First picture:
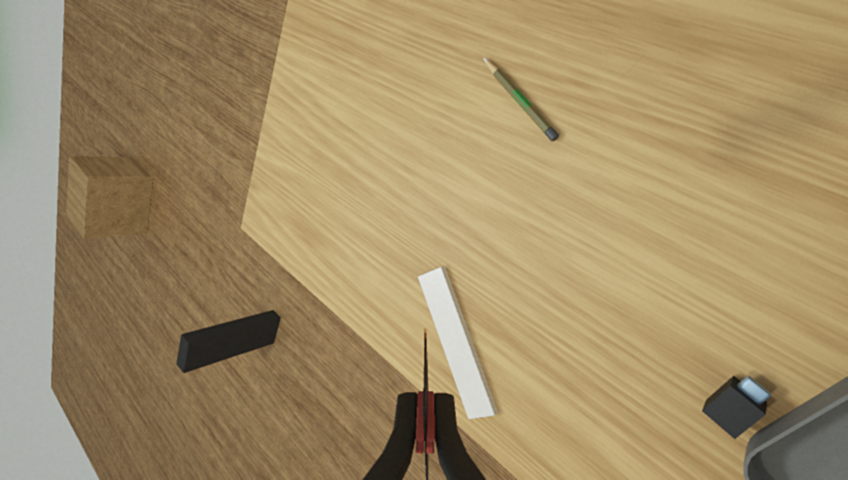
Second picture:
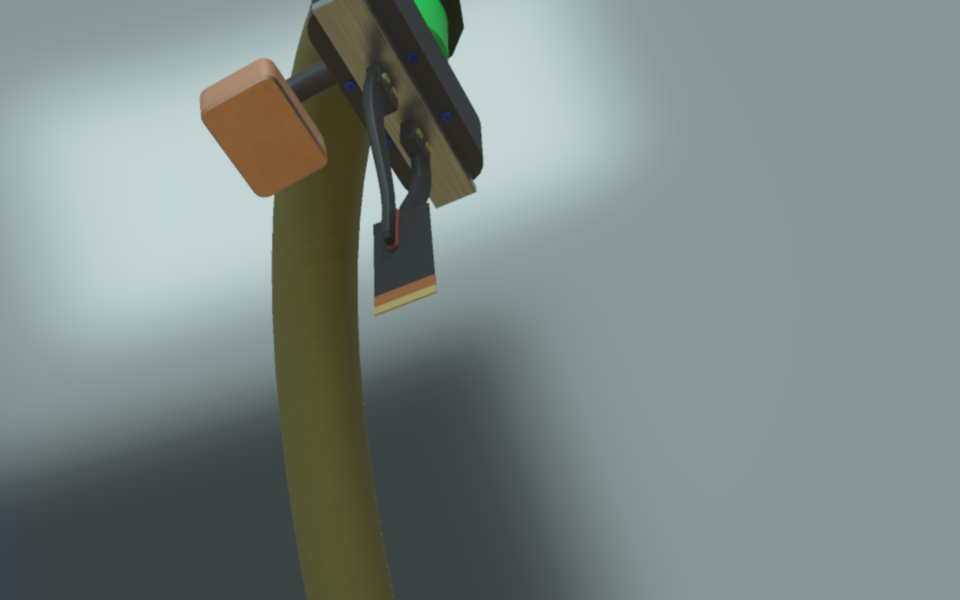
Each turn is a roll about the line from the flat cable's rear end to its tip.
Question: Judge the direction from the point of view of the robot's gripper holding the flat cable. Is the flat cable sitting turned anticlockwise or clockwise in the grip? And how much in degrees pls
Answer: Anticlockwise, 3°

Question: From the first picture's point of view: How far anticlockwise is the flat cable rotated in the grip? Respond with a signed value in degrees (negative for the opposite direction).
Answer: 3

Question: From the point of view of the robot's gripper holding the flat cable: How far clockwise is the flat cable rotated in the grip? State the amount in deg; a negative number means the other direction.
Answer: -3
